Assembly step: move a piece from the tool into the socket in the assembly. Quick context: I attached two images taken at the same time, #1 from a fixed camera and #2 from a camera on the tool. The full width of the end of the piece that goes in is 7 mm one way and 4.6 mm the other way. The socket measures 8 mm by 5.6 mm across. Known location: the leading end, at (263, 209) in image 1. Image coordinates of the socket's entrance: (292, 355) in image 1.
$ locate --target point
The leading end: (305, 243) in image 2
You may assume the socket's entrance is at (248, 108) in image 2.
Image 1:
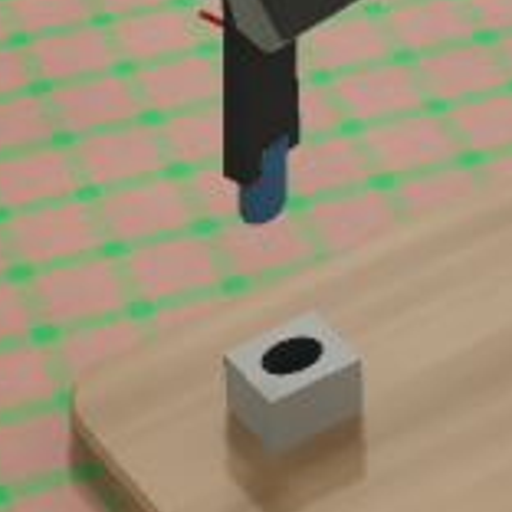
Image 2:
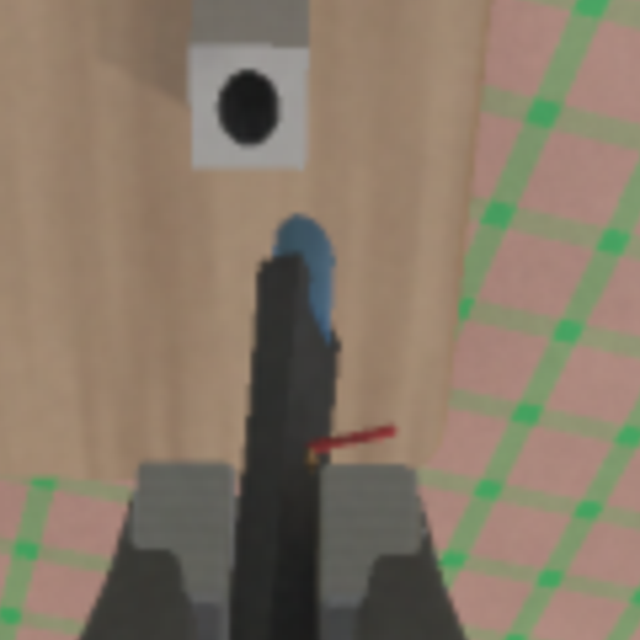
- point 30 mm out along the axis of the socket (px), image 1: (279, 154)
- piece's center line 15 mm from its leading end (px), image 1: (261, 106)
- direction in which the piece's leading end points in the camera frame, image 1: [0.00, 0.73, 0.69]
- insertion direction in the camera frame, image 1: [0.04, 0.75, 0.66]
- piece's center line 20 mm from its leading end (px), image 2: (291, 413)
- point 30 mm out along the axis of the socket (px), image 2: (239, 329)
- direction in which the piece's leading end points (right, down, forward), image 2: [0.05, -0.71, 0.70]
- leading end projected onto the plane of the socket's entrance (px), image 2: (305, 113)
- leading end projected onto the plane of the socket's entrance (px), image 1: (271, 330)
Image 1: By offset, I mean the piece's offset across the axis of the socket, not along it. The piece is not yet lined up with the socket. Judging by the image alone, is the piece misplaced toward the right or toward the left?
Toward the left
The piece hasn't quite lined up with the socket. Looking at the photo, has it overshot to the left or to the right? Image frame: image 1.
It has overshot to the left.
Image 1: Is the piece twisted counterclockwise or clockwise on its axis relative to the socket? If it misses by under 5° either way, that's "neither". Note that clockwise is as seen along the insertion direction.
counterclockwise
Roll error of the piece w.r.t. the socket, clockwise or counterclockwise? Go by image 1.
counterclockwise
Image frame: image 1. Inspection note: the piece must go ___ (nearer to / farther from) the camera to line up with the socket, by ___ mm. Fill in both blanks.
Nearer to, 4.5 mm
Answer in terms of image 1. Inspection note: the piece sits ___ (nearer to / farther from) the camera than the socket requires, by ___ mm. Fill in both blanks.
Farther from, 4.5 mm
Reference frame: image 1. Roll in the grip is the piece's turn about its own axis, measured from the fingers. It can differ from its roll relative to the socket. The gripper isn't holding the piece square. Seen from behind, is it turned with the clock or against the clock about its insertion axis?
It's turned against the clock.
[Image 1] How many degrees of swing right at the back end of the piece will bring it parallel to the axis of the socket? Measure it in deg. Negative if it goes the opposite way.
-2
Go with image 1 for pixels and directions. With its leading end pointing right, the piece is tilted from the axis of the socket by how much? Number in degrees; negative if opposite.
-2
